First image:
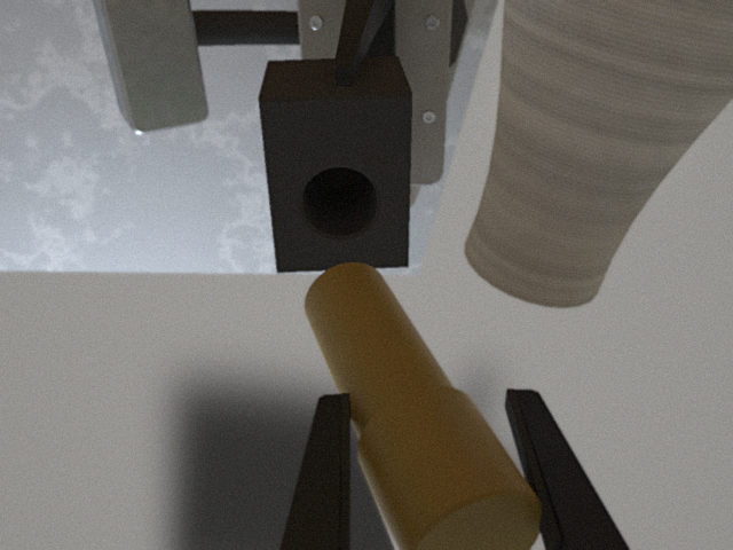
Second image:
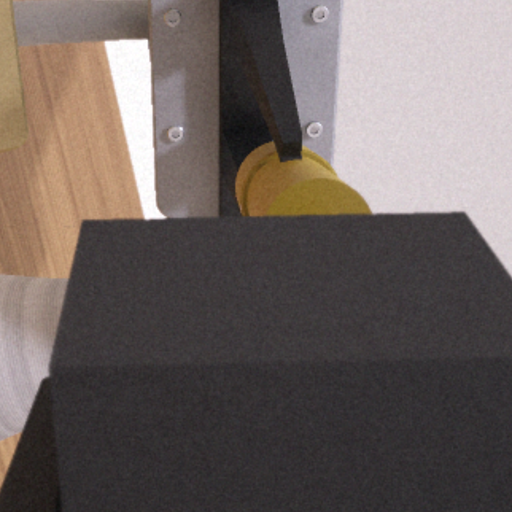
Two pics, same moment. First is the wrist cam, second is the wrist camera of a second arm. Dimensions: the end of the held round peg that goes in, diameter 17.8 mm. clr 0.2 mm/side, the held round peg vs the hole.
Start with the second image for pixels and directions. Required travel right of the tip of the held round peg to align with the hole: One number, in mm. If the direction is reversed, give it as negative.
-6.7
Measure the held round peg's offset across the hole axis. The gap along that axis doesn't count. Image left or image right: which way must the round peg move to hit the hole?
Image left
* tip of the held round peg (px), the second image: [319, 234]
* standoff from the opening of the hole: 29.9 mm
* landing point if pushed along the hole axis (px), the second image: [352, 334]
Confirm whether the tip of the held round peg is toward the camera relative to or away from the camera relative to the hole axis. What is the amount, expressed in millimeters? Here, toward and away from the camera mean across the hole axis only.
away, 2.2 mm
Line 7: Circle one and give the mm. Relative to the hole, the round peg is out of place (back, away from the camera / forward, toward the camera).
Back, away from the camera, 2.2 mm
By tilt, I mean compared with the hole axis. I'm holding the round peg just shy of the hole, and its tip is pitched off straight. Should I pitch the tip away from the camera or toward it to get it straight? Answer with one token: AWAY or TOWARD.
AWAY
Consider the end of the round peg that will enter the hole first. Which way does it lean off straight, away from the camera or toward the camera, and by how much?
Toward the camera, 15°
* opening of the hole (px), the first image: [339, 204]
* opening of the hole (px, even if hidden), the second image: [296, 334]
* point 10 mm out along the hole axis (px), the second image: [288, 295]
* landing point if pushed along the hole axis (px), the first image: [342, 230]
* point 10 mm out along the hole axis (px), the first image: [341, 223]
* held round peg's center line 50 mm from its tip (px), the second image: [286, 192]
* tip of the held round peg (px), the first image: [346, 299]
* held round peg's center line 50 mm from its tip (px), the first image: [446, 487]
